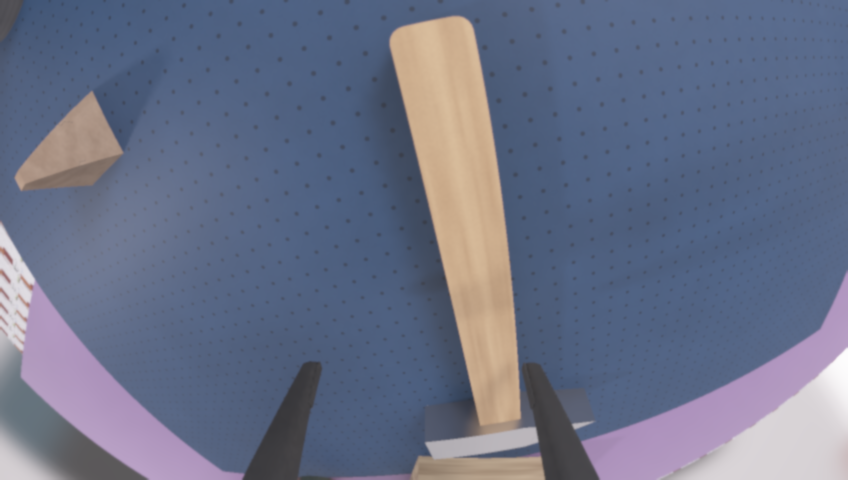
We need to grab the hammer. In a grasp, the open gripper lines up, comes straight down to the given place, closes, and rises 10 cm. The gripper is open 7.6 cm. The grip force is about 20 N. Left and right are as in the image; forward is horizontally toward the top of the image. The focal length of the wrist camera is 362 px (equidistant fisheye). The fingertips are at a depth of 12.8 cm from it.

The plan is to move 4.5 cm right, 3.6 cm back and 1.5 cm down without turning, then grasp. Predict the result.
It's held firmly, and lifts cleanly.

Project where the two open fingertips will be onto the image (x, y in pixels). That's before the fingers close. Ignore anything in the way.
[437, 389] and [587, 379]

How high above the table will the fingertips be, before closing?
1.3 cm

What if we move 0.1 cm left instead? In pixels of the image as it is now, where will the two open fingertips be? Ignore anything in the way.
[319, 365] and [519, 366]

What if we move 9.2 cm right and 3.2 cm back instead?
[542, 406] and [674, 385]

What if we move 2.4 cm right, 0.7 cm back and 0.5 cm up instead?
[384, 389] and [577, 381]

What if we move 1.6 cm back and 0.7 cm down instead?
[332, 374] and [512, 375]
